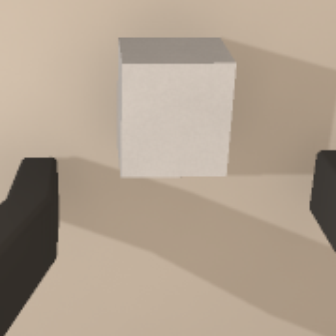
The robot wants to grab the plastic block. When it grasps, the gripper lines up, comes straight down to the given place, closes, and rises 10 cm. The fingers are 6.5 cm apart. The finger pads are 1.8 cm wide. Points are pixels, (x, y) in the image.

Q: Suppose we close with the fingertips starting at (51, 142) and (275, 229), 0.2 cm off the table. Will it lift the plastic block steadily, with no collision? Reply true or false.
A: false
